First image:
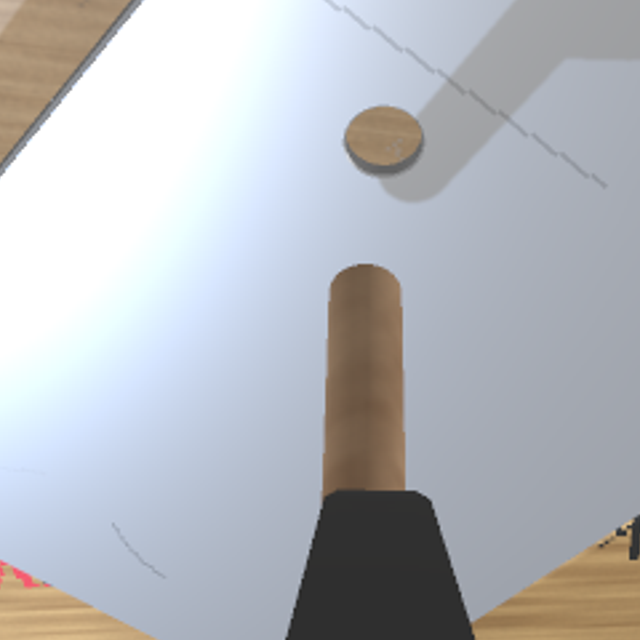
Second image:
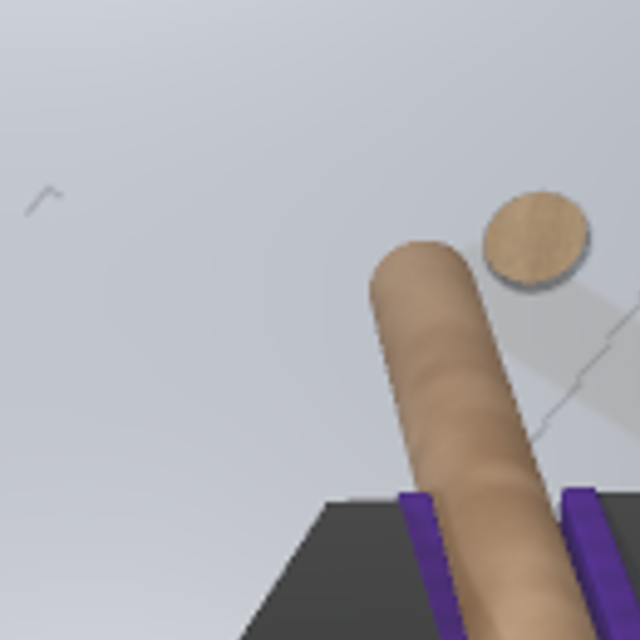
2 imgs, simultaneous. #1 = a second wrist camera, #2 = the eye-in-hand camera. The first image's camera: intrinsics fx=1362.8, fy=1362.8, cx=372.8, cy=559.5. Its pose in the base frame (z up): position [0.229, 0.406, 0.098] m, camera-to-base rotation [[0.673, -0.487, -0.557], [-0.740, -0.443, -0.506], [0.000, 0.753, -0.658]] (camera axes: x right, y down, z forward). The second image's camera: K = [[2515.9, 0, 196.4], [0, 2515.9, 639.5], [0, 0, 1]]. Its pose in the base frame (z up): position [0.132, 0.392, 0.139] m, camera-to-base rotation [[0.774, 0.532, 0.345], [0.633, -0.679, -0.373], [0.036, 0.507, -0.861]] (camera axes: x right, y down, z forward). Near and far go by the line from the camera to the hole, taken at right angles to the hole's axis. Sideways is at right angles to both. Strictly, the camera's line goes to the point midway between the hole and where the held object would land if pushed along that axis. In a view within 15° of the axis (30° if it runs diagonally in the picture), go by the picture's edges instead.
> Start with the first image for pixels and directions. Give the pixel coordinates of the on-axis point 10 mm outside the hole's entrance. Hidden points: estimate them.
(384, 216)
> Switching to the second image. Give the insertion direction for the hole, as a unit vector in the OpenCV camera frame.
[-0.04, -0.51, 0.86]
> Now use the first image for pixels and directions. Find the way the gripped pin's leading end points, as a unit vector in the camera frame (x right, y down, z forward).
[0.00, -0.75, 0.66]
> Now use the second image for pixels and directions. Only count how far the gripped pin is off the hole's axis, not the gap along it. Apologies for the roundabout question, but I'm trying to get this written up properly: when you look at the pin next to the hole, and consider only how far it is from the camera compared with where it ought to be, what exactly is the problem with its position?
It's too close to the camera
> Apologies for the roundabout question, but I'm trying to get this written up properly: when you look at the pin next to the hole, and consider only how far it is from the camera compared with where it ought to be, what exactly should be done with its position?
Move it farther from the camera
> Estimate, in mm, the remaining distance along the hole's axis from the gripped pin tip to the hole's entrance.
9 mm
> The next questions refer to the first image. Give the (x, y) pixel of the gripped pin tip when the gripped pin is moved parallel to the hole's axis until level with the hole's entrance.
(365, 225)
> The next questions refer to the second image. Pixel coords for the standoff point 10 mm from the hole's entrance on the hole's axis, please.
(565, 311)
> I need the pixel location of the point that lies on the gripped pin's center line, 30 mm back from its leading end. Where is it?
(497, 551)
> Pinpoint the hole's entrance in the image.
(537, 244)
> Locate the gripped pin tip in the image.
(421, 289)
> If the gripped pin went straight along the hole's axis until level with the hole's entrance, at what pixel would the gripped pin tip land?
(403, 228)
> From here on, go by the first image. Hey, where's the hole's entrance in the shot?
(383, 142)
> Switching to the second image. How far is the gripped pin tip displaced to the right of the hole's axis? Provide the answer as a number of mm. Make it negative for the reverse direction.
-7
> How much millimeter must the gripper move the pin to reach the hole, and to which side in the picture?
7 mm to the right
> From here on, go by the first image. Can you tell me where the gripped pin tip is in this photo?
(365, 293)
